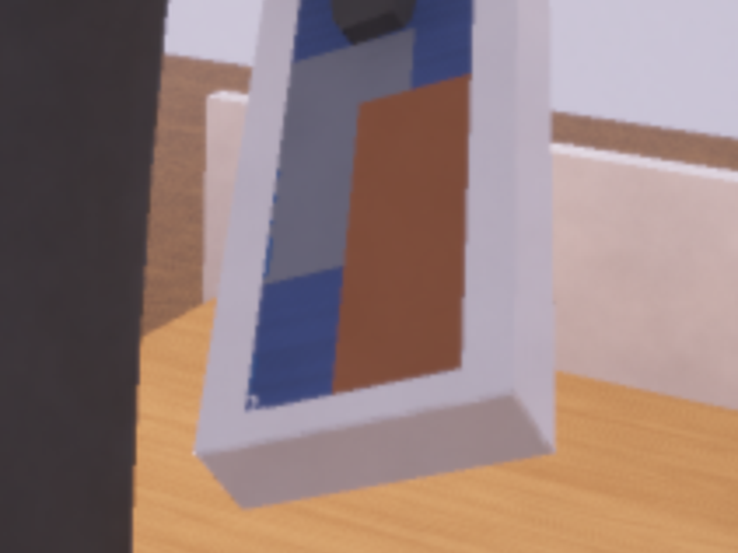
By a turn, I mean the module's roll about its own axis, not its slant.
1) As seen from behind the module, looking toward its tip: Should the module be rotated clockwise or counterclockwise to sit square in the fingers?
Clockwise
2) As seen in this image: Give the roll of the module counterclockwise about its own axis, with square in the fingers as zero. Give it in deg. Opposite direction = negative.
-4
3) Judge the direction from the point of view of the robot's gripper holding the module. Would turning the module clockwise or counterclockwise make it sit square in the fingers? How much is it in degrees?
4° clockwise
